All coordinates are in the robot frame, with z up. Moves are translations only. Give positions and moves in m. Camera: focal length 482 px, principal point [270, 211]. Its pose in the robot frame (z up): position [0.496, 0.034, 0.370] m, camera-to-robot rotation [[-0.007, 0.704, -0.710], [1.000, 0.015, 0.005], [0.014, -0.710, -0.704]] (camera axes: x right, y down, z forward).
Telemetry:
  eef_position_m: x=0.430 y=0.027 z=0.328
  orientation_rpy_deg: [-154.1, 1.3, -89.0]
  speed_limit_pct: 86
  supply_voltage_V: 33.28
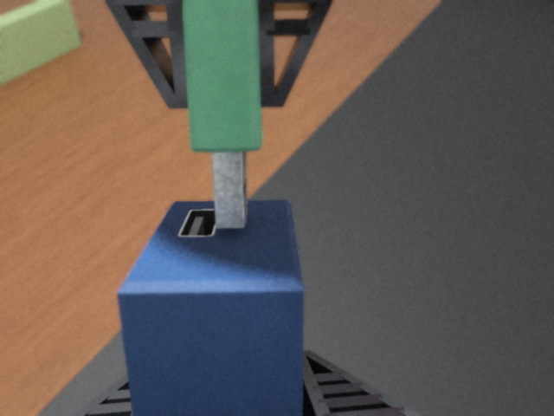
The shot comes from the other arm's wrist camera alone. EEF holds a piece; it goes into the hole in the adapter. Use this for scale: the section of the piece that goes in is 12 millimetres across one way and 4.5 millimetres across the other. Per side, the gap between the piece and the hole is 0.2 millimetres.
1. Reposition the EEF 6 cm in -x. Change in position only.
x=-0.060 y=0.000 z=0.000
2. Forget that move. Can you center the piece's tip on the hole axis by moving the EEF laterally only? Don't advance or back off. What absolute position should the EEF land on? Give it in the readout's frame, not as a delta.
x=0.429 y=0.022 z=0.327
